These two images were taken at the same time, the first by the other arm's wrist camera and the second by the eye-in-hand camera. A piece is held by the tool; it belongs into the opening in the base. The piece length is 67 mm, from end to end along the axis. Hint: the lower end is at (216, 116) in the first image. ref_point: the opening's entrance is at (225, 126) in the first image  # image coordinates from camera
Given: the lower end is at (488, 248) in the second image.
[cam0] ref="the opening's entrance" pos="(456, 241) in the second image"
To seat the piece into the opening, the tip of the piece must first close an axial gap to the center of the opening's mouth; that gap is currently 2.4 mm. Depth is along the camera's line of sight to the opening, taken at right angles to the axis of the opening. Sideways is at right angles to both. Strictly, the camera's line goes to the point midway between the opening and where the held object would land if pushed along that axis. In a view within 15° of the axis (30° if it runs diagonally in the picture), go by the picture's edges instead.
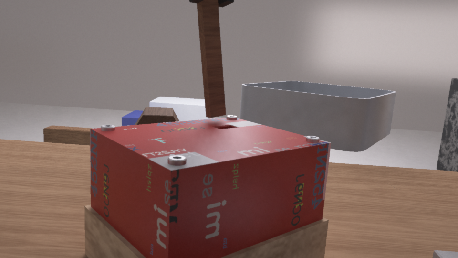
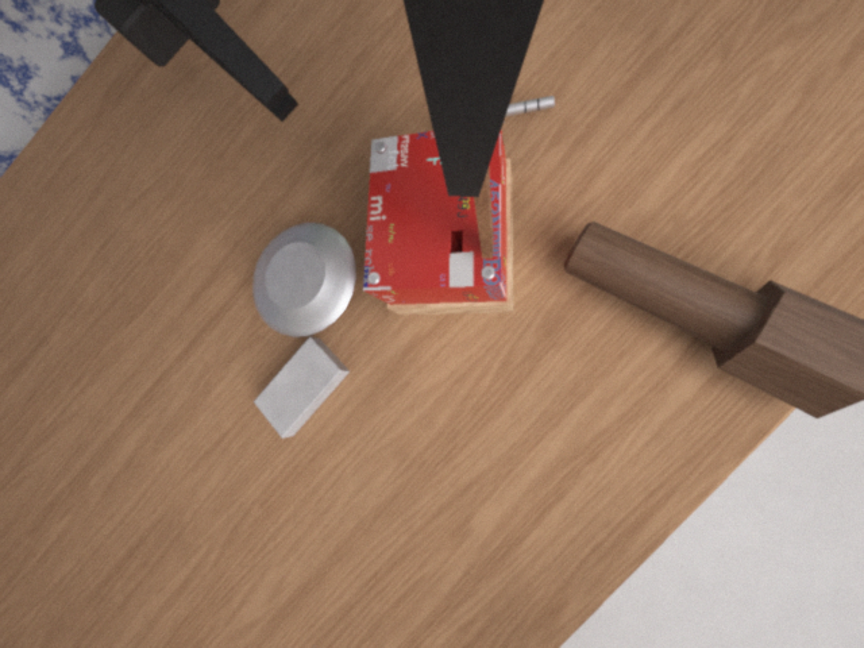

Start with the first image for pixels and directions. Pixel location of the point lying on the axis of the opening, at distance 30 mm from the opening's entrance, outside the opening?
(229, 62)

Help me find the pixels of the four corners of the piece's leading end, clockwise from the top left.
(205, 117), (220, 114), (226, 114), (210, 117)

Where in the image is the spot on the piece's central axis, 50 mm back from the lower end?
(208, 14)

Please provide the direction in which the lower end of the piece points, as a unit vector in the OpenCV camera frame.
[0.07, 0.98, 0.19]

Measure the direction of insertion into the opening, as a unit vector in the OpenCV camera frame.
[-0.06, 0.98, 0.19]

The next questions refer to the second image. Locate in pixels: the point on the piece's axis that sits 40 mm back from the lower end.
(482, 196)

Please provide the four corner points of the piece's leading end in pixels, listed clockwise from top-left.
(483, 238), (493, 238), (492, 258), (482, 258)

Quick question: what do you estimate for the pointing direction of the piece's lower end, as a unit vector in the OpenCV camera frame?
[0.18, 0.26, 0.95]

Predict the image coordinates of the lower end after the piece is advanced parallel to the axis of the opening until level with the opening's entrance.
(488, 250)

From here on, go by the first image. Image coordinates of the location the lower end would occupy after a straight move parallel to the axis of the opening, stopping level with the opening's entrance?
(215, 120)

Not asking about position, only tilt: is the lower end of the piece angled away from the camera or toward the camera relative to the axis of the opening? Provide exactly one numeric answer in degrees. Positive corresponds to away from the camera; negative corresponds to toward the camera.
0

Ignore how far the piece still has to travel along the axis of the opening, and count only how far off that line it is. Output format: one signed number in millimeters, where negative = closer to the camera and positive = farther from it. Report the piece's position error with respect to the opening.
15

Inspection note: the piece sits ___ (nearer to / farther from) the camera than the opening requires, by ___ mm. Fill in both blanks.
Farther from, 15 mm

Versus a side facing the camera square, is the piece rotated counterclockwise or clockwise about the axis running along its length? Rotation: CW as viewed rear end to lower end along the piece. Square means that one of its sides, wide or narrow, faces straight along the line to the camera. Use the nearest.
counterclockwise
